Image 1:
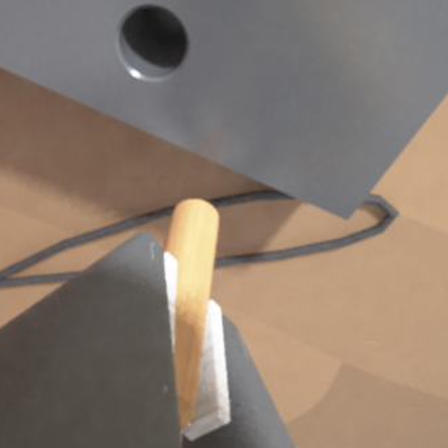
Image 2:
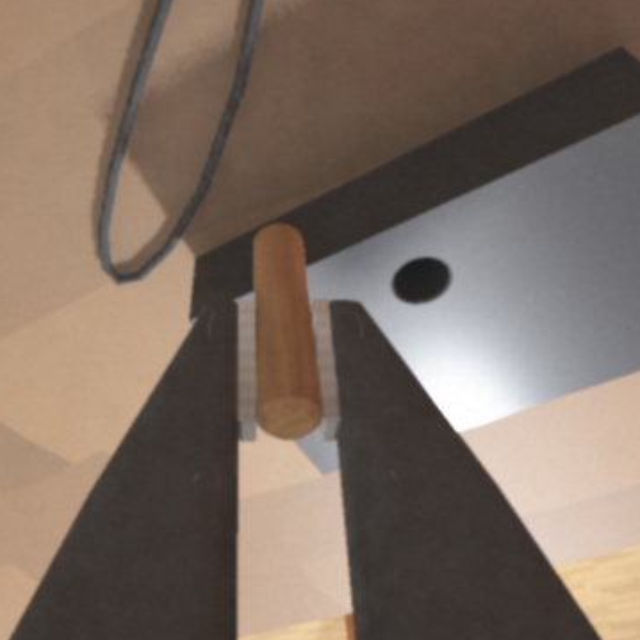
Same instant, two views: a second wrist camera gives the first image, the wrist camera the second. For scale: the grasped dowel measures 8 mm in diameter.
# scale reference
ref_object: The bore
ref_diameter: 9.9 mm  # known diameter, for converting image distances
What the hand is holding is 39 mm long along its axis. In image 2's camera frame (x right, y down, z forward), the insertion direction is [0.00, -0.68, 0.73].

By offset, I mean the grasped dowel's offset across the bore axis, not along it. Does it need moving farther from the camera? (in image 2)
Yes.
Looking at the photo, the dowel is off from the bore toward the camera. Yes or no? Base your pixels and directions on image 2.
Yes
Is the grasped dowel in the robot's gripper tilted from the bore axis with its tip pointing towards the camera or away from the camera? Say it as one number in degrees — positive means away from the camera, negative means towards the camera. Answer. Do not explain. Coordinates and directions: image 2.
0
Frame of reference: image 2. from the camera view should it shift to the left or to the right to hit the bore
to the right
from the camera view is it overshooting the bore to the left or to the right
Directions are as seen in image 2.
to the left
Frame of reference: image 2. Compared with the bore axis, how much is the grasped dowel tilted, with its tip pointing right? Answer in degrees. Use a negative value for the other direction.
0
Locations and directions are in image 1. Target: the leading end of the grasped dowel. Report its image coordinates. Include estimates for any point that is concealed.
(196, 215)
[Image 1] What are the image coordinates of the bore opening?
(151, 44)
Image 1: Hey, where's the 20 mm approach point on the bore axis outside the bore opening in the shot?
(118, 95)
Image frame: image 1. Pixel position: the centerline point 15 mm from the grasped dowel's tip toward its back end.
(184, 273)
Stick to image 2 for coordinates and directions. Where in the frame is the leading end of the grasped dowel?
(277, 240)
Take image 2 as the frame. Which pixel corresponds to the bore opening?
(421, 281)
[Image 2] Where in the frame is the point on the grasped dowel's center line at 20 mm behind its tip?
(283, 322)
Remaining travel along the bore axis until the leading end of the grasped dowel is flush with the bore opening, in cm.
0.29 cm
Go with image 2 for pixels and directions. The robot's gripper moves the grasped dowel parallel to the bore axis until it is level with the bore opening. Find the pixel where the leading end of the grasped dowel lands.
(277, 230)
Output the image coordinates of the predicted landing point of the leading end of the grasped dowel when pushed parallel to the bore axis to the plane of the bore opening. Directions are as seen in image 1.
(197, 206)
